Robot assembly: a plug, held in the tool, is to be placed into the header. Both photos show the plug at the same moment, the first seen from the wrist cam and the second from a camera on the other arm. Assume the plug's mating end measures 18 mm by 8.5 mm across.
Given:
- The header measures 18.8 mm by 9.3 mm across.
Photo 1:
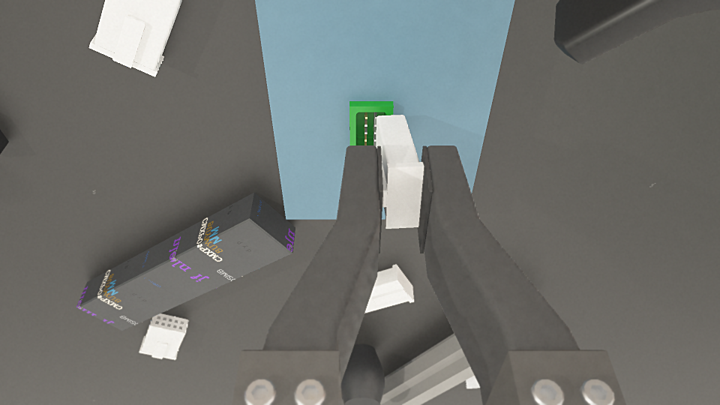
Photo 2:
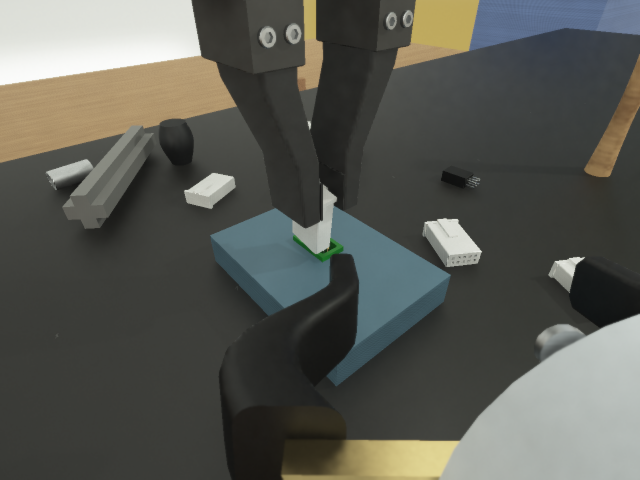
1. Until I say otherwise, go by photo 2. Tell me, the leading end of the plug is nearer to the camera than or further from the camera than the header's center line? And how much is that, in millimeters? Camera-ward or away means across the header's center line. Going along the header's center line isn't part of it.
5.0 mm nearer

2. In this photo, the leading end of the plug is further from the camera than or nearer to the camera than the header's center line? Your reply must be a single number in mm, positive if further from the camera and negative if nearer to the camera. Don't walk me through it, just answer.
-5.0

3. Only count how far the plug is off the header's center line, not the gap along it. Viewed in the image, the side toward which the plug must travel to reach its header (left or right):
Right

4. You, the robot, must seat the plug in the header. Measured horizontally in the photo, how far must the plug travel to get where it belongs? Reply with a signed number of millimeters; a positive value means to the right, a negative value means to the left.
+3.3 mm

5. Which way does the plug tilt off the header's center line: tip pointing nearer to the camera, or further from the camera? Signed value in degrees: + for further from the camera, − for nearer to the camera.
10.5

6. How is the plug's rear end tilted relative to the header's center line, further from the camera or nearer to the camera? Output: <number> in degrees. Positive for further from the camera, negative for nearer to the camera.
-10.5
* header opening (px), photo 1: [370, 136]
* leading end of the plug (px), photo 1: [389, 141]
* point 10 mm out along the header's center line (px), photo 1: [371, 157]
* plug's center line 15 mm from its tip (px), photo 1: [396, 167]
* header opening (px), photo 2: [317, 241]
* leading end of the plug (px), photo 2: [310, 239]
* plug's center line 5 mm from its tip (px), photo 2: [311, 231]
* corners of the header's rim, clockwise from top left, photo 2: [298, 236], [312, 229], [337, 246], [322, 254]
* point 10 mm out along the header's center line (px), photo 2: [317, 223]
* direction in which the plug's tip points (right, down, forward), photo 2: [-0.05, 0.68, 0.73]
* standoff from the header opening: 4.7 mm
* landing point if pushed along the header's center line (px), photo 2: [310, 247]
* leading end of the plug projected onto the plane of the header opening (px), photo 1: [389, 131]

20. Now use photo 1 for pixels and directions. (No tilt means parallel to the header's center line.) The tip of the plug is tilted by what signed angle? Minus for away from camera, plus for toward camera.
-9.7°

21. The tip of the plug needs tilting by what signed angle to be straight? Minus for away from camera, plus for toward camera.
+9.7°
